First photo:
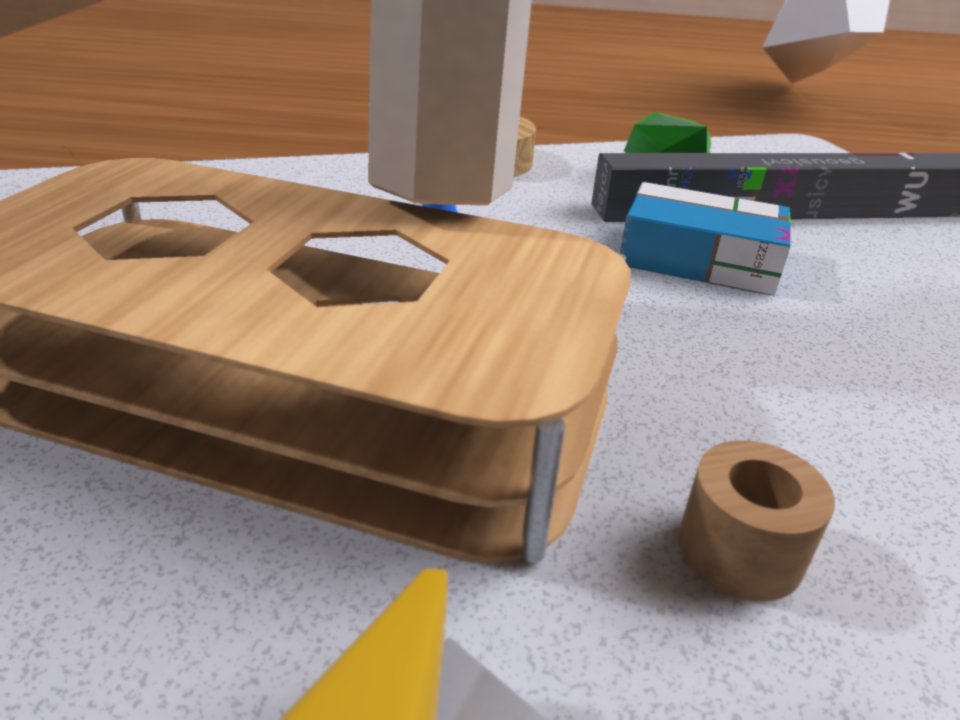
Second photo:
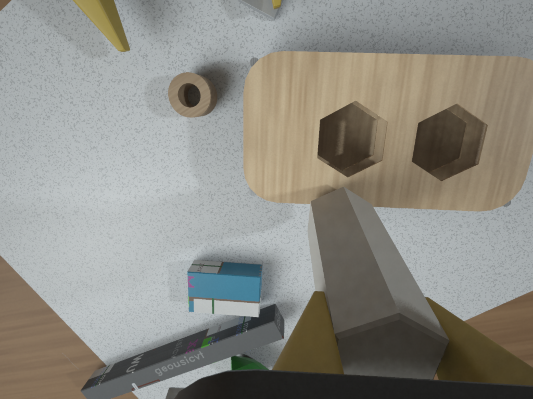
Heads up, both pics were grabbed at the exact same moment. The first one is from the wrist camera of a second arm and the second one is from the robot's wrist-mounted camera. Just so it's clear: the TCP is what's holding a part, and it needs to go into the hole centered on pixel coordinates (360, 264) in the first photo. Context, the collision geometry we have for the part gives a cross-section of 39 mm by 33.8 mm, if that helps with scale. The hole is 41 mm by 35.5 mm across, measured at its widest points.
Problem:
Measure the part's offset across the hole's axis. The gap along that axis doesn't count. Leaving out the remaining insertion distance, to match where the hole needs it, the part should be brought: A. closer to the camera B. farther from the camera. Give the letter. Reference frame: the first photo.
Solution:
A
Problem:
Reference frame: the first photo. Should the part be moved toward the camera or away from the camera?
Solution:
toward the camera
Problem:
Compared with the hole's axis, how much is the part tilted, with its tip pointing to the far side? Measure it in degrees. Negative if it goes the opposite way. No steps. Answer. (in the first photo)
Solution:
-8
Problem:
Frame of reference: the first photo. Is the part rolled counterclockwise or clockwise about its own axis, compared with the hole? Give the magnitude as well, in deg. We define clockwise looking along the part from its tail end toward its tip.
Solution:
clockwise, 1°
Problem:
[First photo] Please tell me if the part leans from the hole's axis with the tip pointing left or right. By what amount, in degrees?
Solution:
left, 2°
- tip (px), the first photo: (441, 189)
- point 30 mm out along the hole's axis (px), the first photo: (355, 131)
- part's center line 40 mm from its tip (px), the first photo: (451, 25)
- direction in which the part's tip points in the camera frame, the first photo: [-0.08, 0.89, 0.44]
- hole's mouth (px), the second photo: (351, 140)
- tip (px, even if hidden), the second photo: (338, 217)
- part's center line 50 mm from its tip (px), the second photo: (356, 273)
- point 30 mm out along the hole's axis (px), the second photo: (364, 147)
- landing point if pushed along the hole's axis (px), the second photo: (337, 215)
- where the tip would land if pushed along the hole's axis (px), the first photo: (441, 199)
